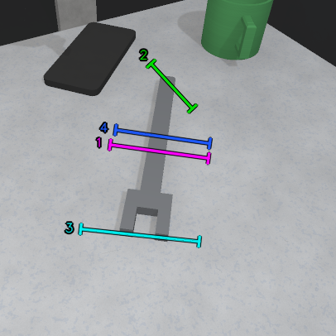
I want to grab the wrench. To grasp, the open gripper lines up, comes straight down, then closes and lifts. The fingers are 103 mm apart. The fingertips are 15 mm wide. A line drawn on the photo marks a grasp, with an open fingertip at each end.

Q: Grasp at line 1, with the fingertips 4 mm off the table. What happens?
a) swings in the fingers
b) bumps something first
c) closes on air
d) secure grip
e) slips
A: d
